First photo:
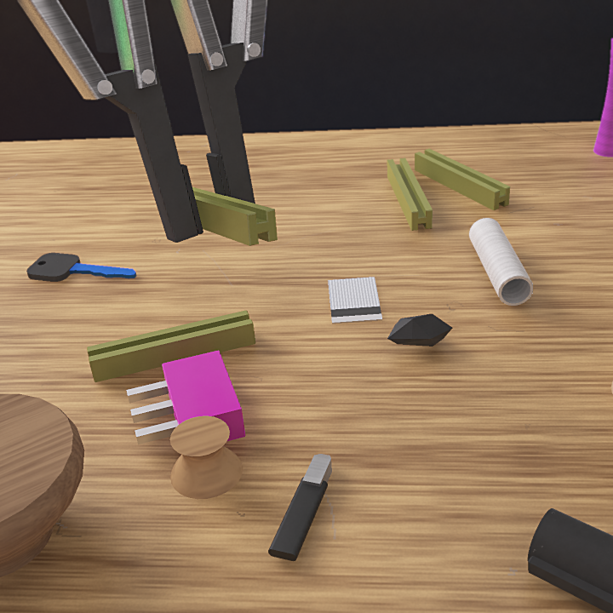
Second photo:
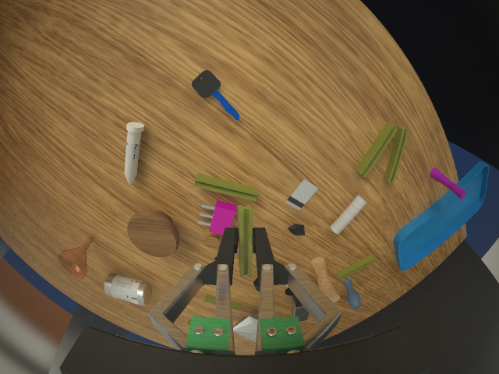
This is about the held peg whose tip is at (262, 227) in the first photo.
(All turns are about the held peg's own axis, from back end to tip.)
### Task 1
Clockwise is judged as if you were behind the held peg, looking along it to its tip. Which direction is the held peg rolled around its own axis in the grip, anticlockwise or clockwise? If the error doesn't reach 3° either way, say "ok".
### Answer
anticlockwise
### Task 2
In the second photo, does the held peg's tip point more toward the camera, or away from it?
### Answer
away
